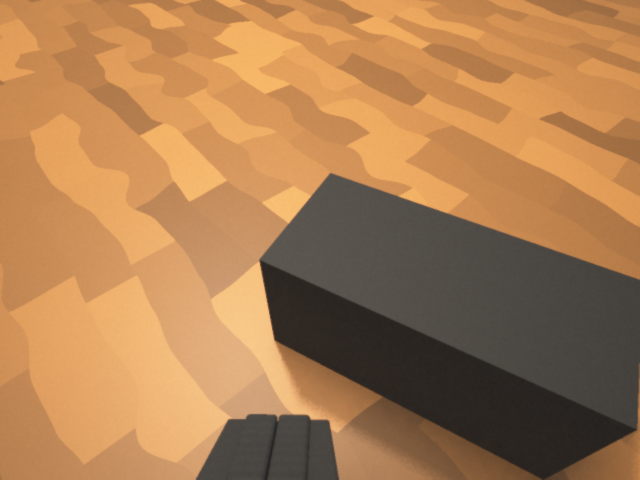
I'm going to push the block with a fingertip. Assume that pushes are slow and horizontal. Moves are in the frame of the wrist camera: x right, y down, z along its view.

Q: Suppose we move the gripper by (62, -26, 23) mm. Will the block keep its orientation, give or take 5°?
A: No

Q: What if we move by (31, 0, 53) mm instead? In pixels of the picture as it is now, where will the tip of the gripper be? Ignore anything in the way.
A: (379, 373)

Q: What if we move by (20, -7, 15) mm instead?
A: (359, 393)

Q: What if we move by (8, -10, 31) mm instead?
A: (315, 365)
